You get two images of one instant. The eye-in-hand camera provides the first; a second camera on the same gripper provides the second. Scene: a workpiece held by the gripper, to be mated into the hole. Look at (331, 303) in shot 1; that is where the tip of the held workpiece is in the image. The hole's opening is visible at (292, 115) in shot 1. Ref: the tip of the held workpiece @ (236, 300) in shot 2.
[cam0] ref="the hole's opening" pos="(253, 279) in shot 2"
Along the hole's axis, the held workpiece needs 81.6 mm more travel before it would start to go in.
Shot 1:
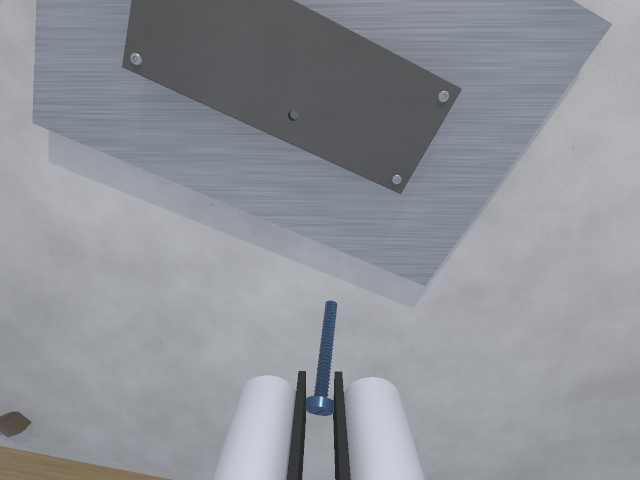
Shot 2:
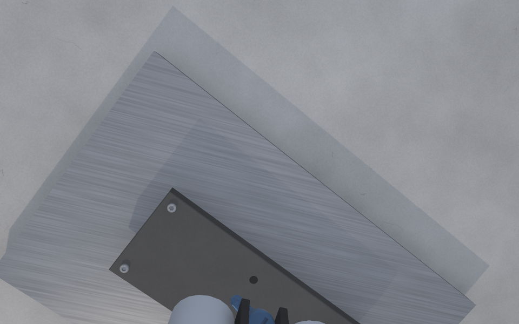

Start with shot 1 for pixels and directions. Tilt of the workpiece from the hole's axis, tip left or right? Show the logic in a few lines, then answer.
Tip at (331, 303)
20 mm back along its center line: (321, 389)
If it were straight, that would be at (330, 368)
The difference has a component of 8.4 px left
At about 5.11 px/mm, that's 8.4 / 5.11 = 1.6 mm
Its rear end leans asin(1.6 / 20) = 5° that way, so its tip points right
Answer: Right
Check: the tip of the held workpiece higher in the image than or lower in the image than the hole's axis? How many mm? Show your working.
Tip at (331, 303), hole at (292, 115)
Gap along the axis ≈ 81.6 mm
Pushed straight in, it lands at (333, 197)
Its miss has a component of 80.6 px down in the image
Scale that way ≈ 2.25 px/mm
Offset = 80.6 / 2.25 = 35.8 mm
Answer: 35.8 mm lower
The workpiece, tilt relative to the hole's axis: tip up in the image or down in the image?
Up
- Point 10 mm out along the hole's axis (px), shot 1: (289, 118)
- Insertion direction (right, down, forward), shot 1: [0.04, -0.44, 0.90]
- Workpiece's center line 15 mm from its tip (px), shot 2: (249, 315)
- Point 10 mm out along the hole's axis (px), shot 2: (254, 290)
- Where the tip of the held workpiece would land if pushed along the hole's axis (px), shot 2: (236, 203)
